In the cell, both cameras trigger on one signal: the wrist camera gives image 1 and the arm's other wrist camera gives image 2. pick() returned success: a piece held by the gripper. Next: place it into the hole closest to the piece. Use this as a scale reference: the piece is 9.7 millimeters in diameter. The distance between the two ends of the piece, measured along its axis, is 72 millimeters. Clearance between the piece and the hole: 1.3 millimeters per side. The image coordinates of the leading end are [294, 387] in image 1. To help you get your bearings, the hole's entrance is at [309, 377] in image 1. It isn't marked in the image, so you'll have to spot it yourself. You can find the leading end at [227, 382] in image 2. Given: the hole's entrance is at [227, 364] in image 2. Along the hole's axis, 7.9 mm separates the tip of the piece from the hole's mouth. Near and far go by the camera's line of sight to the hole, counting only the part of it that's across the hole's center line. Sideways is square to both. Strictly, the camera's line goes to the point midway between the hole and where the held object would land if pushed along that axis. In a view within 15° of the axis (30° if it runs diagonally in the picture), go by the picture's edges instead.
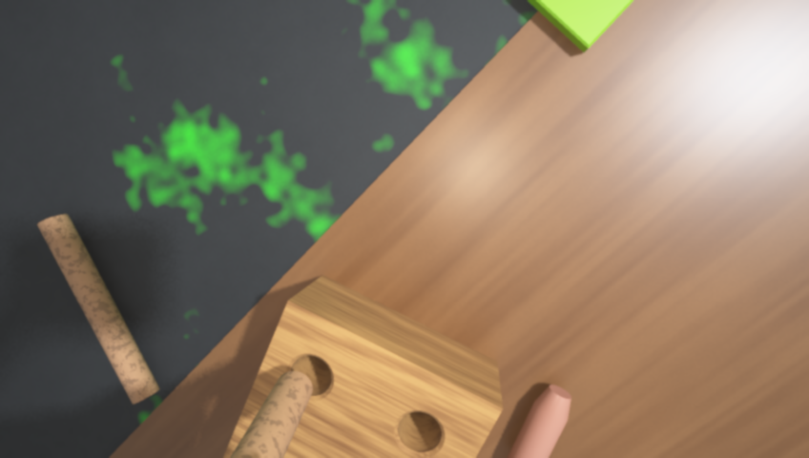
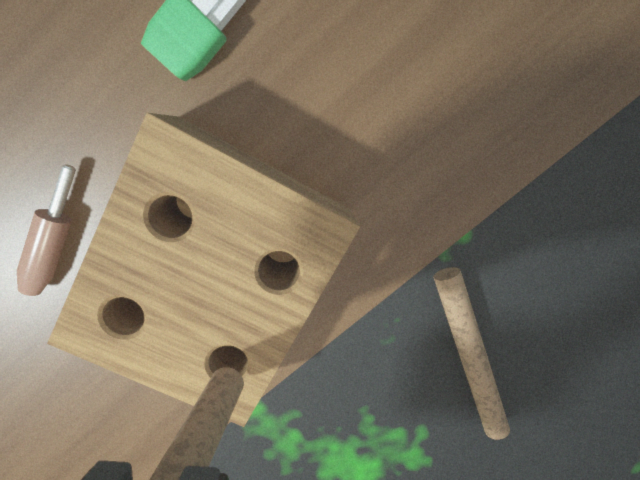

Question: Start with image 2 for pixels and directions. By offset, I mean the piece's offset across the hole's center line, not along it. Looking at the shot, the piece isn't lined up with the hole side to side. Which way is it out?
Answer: Right
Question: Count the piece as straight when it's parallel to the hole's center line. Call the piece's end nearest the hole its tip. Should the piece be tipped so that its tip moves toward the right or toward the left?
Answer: Its tip should move toward the left.
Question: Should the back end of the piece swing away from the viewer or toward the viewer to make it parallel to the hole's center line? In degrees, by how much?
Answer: away, 1°
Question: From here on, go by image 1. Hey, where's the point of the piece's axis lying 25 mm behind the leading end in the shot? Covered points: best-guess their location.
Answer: [261, 450]
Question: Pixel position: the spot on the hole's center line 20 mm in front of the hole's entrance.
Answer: [280, 416]
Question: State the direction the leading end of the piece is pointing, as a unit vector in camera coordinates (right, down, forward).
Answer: [0.06, -0.20, 0.98]
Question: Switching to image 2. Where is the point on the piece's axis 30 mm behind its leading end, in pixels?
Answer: [189, 456]
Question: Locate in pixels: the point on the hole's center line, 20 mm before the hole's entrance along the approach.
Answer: [214, 406]
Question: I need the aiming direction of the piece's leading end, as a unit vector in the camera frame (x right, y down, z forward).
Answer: [0.06, -0.20, 0.98]
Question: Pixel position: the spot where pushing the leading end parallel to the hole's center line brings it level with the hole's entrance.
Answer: [231, 367]
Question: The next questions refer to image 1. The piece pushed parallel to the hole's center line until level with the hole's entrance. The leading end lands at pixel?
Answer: [305, 374]
